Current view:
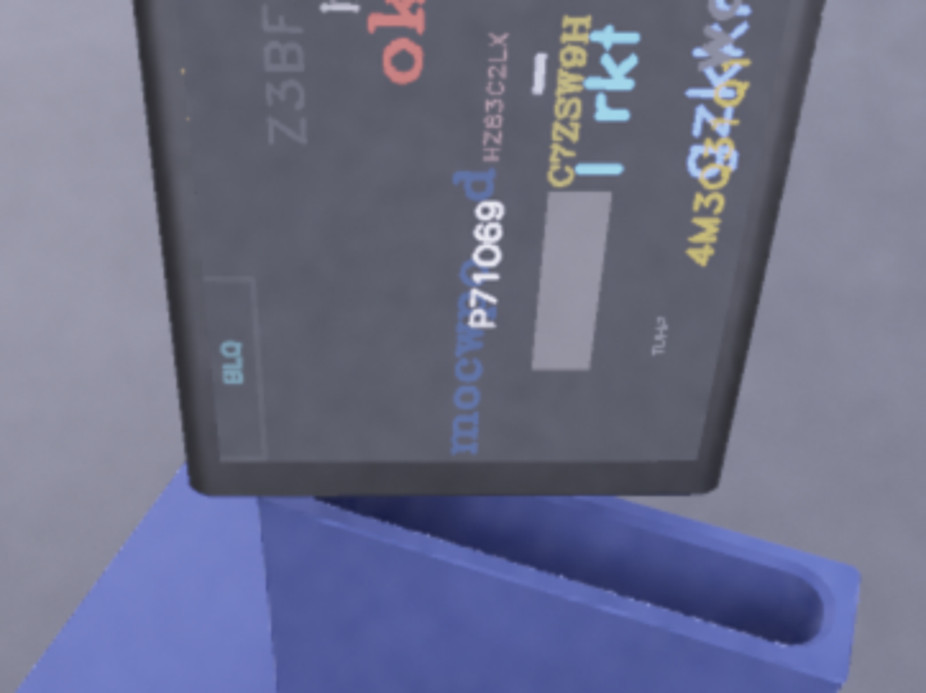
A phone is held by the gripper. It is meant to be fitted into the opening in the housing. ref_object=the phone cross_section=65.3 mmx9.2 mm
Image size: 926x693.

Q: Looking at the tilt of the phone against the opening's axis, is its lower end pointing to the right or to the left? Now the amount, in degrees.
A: right, 4°
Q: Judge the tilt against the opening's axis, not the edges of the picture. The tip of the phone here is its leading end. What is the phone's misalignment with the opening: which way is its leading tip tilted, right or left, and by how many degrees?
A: Right, 4 degrees
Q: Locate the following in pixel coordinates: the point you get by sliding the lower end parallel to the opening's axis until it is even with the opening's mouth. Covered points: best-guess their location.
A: [453, 509]
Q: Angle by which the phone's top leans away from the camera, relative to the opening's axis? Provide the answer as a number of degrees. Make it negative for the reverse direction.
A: 16
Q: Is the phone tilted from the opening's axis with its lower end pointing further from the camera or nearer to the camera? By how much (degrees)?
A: nearer, 16°
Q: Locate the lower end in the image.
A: [456, 480]
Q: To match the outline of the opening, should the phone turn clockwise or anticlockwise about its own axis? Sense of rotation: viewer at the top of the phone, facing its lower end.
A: clockwise
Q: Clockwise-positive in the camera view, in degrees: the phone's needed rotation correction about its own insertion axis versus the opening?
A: 23°
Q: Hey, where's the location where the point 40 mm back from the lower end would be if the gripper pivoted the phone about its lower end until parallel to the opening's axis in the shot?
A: [491, 176]
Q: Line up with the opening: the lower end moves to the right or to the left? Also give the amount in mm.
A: right, 13.4 mm
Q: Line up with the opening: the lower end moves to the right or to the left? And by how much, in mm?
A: right, 13.4 mm
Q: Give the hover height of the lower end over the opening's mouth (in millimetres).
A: 5.4 mm
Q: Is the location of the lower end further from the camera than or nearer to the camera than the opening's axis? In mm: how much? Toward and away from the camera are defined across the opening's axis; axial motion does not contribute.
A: further, 1.0 mm
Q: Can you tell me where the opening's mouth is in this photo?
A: [556, 532]
